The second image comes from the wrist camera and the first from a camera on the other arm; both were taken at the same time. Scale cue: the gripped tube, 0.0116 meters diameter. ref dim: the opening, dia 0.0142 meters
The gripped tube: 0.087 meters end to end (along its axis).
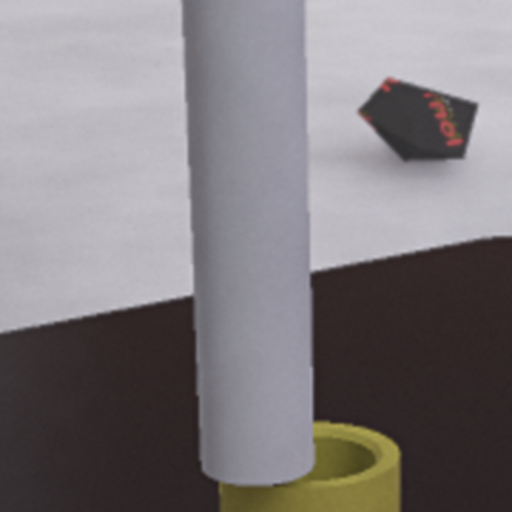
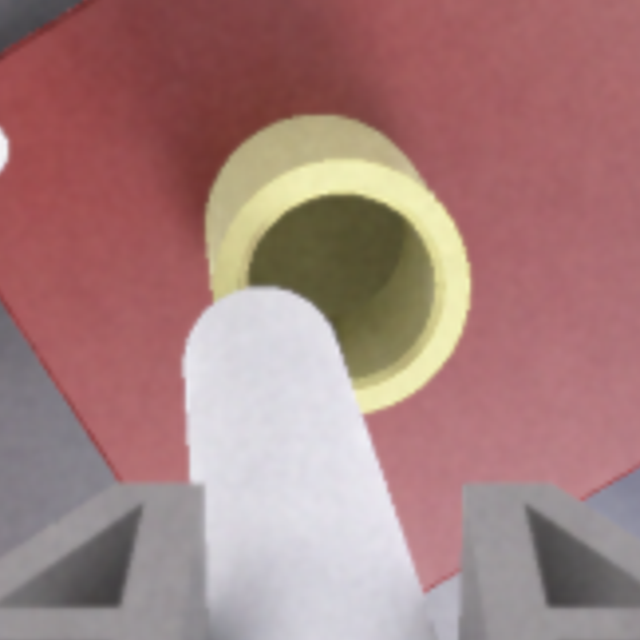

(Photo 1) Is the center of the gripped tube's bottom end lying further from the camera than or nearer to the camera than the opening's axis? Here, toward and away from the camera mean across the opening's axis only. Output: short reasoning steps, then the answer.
Photo 1: tip at (257, 464), opening at (308, 453)
Photo 2: tip at (261, 364), opening at (341, 289)
Let g be the gap along the axis, d the offset away from photo 1's camera, and s the offset to the right in photo 1
s ≈ -5.4 mm
In photo 1 it looks -1.0 mm out along the axis: 0.93 g + 0.36 d = -1.0
In photo 2 it looks 2.9 mm out along the axis: 0.22 g - 0.86 d + 0.46 s = 2.9
Solving: g = 1.2 mm, d = -5.9 mm
Answer: Nearer
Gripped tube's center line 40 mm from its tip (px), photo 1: (245, 68)
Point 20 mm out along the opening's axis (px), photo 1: (305, 269)
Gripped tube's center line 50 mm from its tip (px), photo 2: (305, 587)
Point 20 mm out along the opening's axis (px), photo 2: (366, 352)
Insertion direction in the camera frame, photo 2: [-0.08, -0.30, 0.95]
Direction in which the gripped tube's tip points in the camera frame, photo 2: [-0.08, -0.30, 0.95]
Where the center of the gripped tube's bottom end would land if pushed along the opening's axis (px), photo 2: (261, 360)
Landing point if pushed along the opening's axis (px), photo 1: (258, 475)
